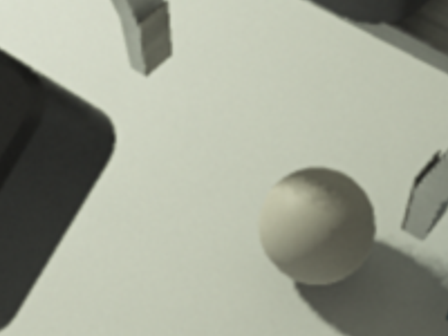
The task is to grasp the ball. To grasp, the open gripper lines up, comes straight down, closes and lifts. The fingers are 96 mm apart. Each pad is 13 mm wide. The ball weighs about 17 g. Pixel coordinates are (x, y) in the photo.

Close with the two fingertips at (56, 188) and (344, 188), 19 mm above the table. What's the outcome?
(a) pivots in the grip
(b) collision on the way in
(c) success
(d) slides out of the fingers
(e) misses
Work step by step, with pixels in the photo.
Way in: a finger hits the ball at (350, 180).
Answer: b
